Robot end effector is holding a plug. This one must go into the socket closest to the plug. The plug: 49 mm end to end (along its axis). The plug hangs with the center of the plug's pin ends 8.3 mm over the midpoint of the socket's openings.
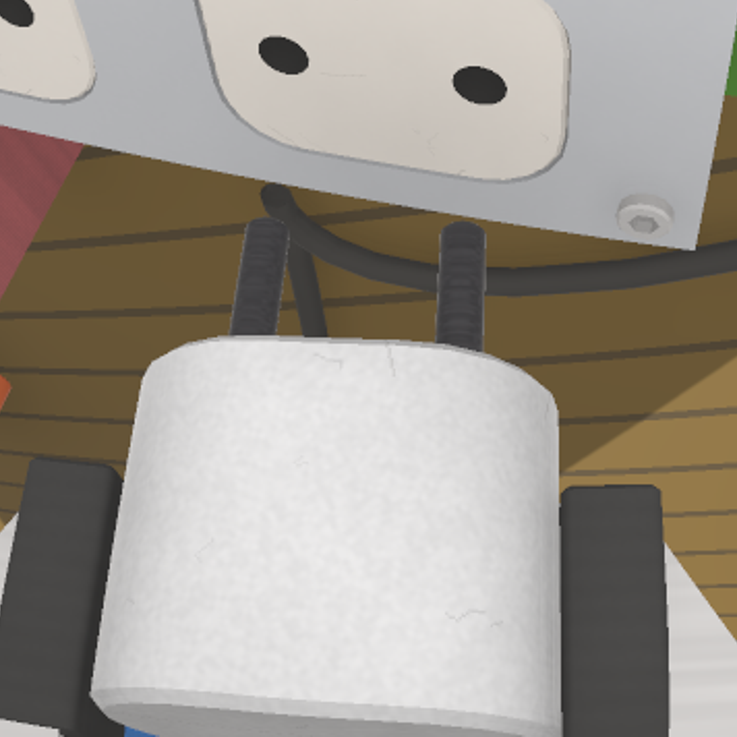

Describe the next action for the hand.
Swing the plug's back end 11 degrees left, pivoting on its tip. Move the plug 3.8 mm left and 13.2 mm closer to the camera. Then guide it straight in.

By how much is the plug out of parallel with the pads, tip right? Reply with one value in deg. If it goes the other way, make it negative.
0

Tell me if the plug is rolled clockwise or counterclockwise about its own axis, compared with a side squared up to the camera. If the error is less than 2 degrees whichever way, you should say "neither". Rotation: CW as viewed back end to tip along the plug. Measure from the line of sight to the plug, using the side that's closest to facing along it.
counterclockwise

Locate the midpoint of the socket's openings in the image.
(379, 70)

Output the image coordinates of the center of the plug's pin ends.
(365, 228)

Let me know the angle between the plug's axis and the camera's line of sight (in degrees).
57 degrees

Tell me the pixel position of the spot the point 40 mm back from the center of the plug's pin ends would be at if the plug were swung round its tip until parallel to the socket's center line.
(233, 612)

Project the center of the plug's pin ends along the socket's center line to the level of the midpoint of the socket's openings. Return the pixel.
(387, 164)

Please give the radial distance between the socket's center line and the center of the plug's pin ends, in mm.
13.7 mm
